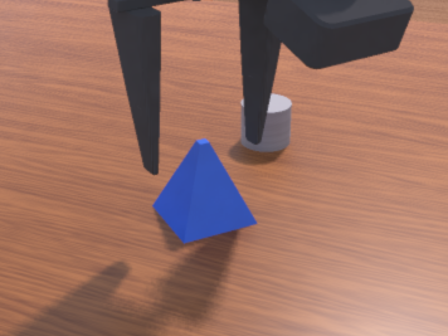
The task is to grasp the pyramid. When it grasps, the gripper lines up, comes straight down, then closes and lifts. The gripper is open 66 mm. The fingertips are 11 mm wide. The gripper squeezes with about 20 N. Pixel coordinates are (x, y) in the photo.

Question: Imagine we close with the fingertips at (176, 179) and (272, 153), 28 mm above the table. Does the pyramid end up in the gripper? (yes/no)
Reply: yes
